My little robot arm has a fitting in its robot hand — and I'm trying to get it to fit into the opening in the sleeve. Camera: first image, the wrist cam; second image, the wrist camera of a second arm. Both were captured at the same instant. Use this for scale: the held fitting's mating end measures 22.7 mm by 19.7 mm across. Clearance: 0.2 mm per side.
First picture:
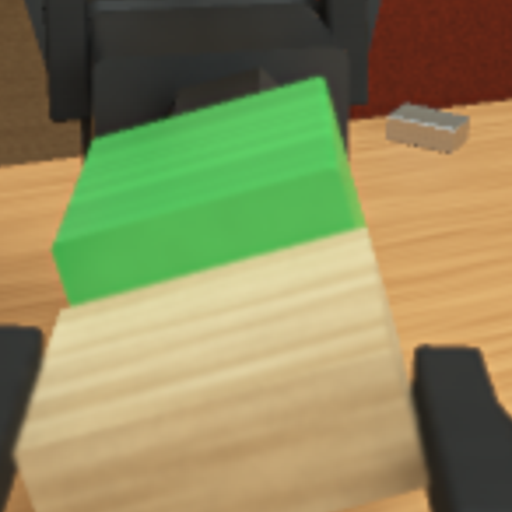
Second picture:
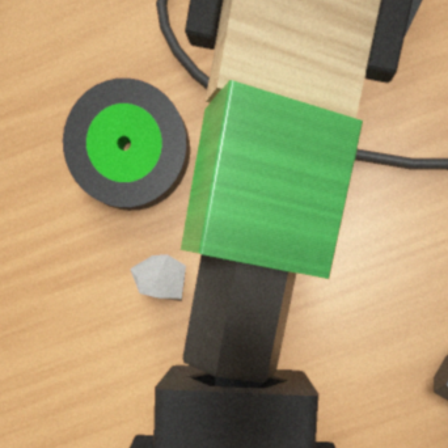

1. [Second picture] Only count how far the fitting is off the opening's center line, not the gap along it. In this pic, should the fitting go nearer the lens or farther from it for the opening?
Farther

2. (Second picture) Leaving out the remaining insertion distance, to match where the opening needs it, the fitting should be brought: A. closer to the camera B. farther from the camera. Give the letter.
B

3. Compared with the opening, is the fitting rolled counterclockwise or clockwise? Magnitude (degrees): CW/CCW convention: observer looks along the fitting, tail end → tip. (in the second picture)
Counterclockwise, 15°

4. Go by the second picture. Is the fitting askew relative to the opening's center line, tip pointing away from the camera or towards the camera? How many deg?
Away, 2°

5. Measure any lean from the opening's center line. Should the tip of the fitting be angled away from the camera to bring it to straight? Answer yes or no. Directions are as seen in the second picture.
no

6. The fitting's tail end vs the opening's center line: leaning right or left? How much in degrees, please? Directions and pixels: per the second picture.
Right, 8°

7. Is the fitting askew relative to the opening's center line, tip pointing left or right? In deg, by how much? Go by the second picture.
Left, 8°
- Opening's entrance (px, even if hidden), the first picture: (223, 163)
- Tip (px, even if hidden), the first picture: (239, 143)
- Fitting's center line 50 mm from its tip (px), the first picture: (232, 295)
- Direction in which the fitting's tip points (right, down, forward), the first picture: [-0.01, -0.23, 0.97]
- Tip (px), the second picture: (229, 369)
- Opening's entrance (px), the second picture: (237, 378)
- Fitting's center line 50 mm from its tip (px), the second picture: (272, 147)
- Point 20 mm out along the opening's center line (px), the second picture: (241, 294)
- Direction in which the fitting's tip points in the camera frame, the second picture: [-0.19, 0.97, 0.14]
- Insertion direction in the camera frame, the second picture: [-0.05, 0.99, 0.11]
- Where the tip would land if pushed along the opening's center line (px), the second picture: (229, 381)
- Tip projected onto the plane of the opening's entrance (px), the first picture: (237, 137)

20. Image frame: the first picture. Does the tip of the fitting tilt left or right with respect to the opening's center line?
Right

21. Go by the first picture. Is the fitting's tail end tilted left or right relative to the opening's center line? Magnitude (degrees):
Left, 7°
